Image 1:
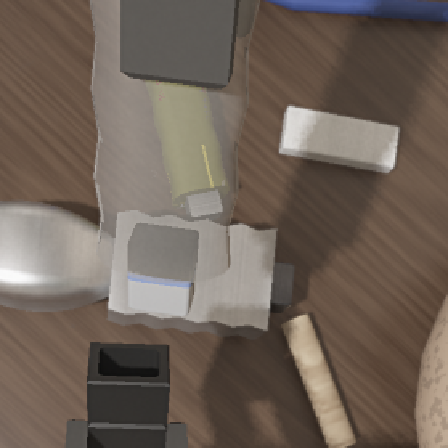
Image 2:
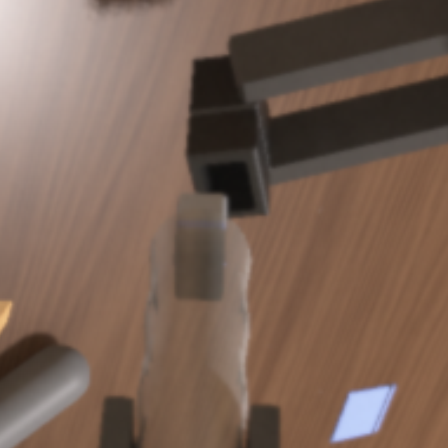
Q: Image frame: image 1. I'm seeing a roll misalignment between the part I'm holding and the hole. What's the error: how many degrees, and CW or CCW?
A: 11° CW
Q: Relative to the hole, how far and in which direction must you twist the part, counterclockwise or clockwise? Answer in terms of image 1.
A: Twist it 11° counterclockwise.
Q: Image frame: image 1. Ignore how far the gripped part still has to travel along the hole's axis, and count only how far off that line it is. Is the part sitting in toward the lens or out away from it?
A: out
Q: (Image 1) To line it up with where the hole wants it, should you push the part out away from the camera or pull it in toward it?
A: Pull in
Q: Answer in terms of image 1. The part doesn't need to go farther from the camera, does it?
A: No, it doesn't.
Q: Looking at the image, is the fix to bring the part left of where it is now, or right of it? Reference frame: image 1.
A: The fix is to bring it left.
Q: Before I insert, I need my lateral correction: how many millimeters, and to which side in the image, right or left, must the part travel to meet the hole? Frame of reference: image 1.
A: 5 mm, left
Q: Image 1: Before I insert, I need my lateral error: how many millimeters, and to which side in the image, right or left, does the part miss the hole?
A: 5 mm, right
